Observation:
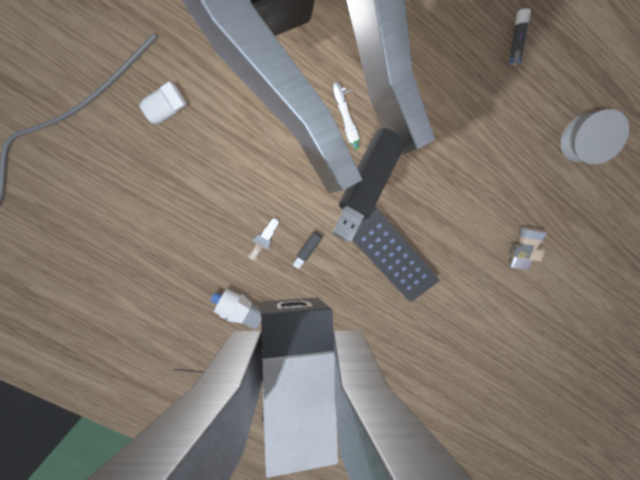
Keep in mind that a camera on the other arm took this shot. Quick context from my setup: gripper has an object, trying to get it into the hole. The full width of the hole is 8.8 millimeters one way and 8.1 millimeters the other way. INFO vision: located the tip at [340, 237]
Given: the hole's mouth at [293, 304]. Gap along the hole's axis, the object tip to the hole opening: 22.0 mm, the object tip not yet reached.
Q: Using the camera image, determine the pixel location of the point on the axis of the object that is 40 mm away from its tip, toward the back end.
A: [382, 154]
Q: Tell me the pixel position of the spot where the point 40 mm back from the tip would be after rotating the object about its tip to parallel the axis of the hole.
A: [336, 139]
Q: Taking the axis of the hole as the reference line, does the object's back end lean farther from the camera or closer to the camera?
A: farther
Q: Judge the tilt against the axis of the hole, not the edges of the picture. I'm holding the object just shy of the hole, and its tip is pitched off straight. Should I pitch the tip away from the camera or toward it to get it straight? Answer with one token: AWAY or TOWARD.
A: AWAY
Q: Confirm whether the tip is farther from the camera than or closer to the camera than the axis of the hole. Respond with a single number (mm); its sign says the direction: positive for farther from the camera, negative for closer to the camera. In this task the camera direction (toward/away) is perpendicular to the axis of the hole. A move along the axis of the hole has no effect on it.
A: +22
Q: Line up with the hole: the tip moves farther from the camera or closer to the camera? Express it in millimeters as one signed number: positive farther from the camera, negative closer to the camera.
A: -22
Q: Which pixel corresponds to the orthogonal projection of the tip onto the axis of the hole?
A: [291, 237]
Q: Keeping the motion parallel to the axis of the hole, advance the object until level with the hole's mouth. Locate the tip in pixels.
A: [342, 291]
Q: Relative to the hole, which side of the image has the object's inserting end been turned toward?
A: Left
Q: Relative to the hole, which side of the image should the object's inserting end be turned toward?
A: Right
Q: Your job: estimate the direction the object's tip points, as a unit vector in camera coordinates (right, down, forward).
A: [-0.45, 0.88, -0.13]
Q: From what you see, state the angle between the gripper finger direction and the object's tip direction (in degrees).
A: 58°
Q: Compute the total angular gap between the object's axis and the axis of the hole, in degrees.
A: 30°
